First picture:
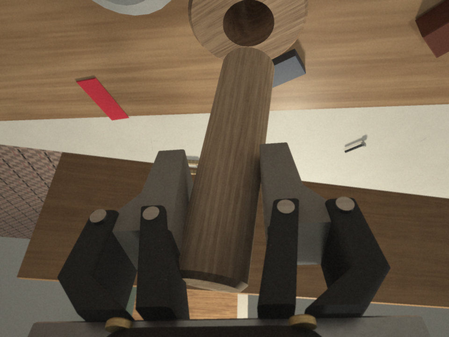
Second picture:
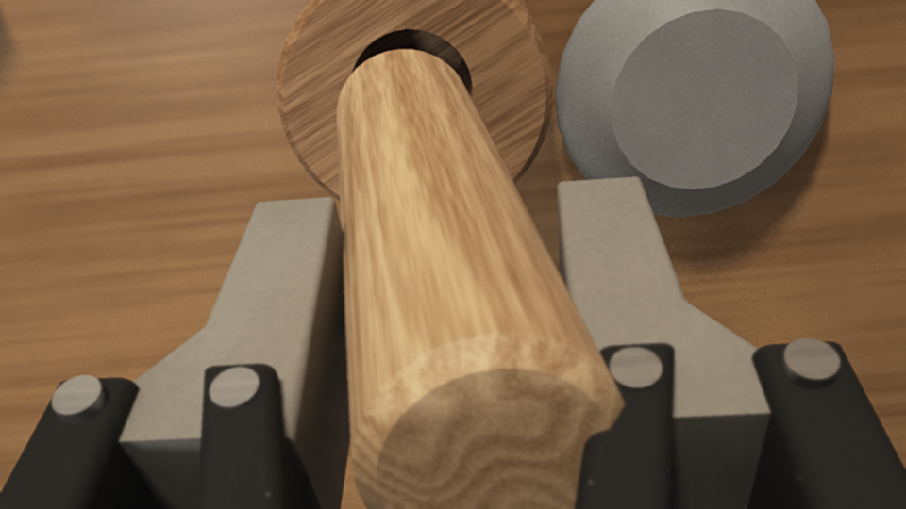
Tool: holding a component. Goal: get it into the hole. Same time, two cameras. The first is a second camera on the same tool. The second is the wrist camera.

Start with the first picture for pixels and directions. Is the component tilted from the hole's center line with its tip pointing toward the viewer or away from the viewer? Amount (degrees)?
0°

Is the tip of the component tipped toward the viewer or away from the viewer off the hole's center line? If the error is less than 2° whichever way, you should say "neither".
neither

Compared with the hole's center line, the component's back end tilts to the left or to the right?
left

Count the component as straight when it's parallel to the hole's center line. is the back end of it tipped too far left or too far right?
left

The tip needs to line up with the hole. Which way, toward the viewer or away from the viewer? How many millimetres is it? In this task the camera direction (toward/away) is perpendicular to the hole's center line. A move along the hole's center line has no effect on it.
toward, 3.6 mm

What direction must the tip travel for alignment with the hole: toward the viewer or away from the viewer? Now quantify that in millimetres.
toward, 3.6 mm

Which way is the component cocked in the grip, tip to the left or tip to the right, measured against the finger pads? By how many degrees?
right, 10°

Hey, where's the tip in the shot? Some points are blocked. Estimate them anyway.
(248, 66)

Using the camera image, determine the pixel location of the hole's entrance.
(248, 24)

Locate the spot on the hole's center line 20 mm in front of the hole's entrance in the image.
(248, 52)

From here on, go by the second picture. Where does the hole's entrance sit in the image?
(411, 90)

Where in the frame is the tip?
(403, 112)

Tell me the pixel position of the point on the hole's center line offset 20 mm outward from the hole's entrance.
(407, 122)

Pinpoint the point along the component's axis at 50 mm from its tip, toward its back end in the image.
(434, 230)

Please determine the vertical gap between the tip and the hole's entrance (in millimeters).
25.0 mm

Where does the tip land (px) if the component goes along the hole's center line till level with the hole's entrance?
(408, 73)

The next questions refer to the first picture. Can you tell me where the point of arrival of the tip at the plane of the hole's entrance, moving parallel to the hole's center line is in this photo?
(248, 31)
